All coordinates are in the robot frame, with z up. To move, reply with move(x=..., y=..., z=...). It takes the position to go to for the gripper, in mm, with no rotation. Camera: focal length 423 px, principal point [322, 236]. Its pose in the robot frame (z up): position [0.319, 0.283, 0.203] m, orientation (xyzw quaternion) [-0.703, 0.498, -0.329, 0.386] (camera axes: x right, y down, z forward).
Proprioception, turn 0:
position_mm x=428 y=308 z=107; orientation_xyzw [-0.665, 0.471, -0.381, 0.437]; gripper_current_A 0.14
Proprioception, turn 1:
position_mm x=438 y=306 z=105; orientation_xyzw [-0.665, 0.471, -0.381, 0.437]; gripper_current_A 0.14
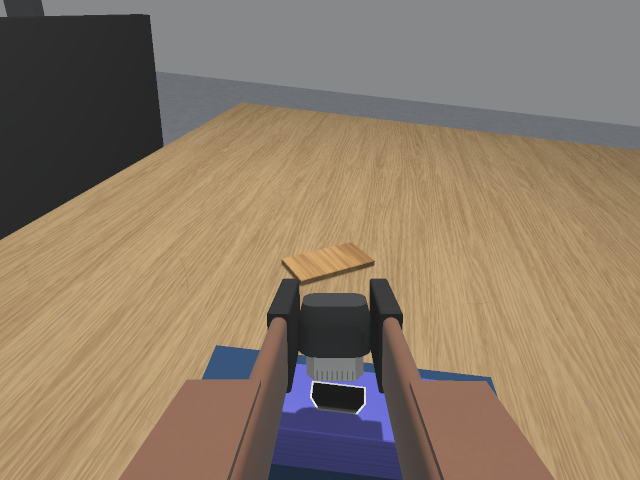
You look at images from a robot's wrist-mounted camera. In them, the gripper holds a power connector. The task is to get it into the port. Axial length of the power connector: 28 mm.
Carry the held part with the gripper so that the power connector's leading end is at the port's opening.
move(x=446, y=305, z=84)
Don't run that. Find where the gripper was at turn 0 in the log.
x=428 y=308 z=107
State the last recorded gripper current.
0.14 A
